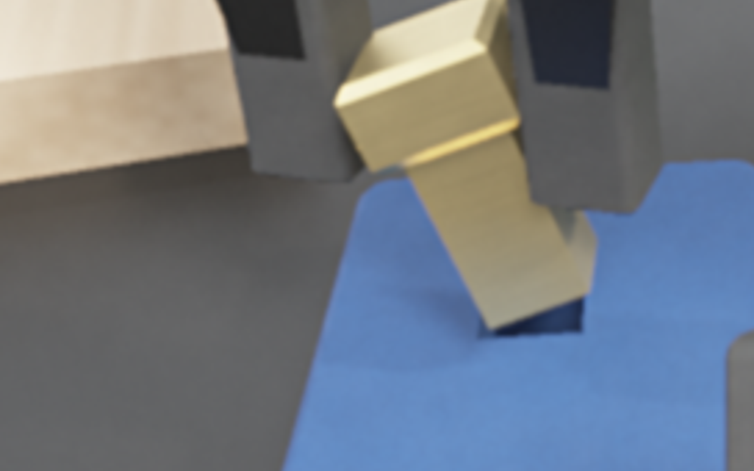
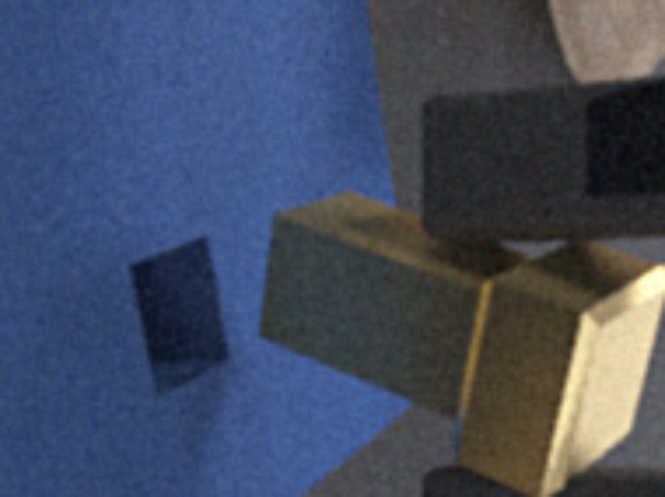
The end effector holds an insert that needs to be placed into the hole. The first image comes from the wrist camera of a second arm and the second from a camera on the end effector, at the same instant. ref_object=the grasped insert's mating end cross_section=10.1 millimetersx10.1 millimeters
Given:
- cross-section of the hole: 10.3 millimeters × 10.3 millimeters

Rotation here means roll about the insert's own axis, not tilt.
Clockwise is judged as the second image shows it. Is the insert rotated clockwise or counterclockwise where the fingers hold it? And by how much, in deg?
Counterclockwise, 16.8°
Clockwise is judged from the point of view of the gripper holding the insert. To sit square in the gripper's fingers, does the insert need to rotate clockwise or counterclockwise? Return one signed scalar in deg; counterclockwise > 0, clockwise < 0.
-16.8
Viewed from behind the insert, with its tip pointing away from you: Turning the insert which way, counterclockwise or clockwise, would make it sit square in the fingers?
Clockwise
